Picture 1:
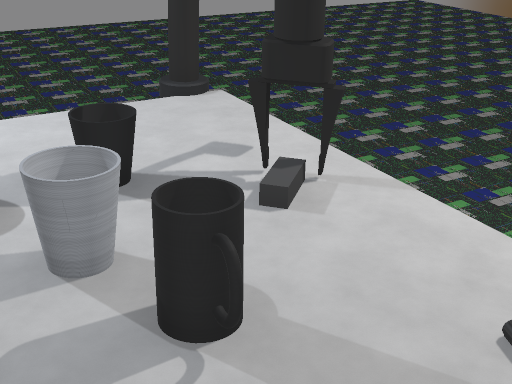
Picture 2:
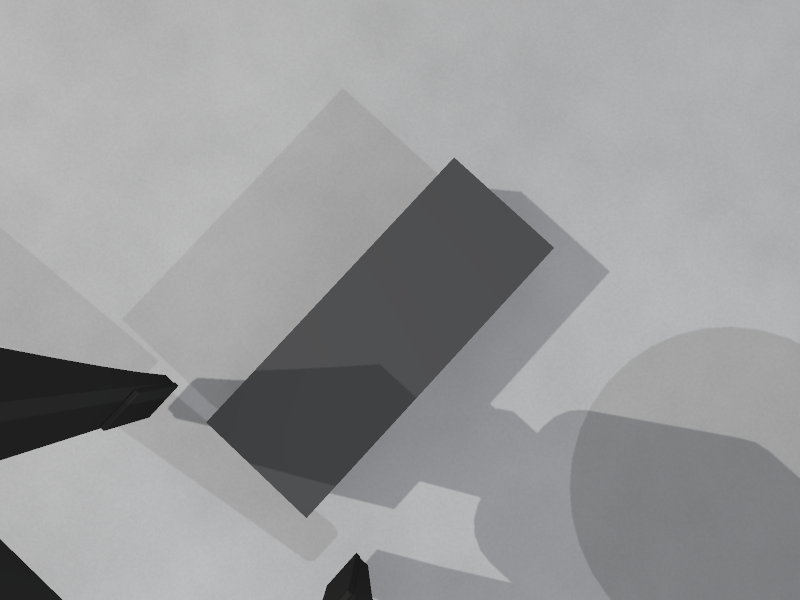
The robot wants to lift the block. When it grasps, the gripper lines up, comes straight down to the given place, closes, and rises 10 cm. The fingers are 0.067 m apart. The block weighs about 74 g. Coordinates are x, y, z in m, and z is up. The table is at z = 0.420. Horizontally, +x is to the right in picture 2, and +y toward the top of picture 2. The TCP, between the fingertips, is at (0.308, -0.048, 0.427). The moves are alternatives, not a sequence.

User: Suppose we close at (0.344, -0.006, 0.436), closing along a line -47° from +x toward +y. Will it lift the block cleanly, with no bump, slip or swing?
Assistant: Yes

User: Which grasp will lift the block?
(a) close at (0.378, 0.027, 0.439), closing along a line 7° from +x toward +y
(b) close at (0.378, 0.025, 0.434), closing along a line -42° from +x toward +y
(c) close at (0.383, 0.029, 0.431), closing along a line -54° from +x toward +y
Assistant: (b)

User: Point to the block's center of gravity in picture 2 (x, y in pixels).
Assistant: (383, 334)
